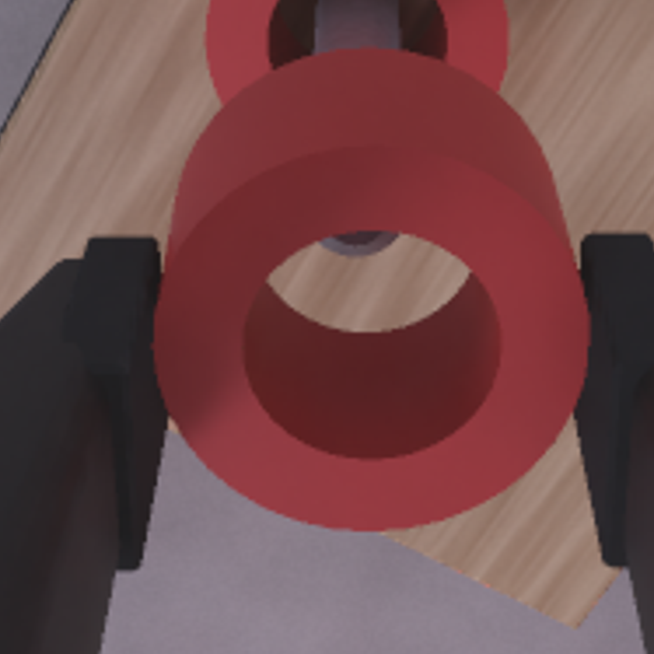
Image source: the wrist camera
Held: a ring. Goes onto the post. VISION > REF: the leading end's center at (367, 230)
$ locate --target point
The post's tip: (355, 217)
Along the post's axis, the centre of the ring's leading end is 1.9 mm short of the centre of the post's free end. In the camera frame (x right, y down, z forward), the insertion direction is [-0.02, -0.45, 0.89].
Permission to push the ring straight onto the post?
Yes. It's lined up and straight, so push it straight on.
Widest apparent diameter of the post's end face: 62 px
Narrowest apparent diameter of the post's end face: 57 px
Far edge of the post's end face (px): (355, 245)
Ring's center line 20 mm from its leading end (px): (371, 337)
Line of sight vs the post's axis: 23°
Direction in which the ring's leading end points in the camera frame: [-0.04, -0.46, 0.89]
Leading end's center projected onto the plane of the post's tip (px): (367, 221)
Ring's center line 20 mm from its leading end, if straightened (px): (367, 333)
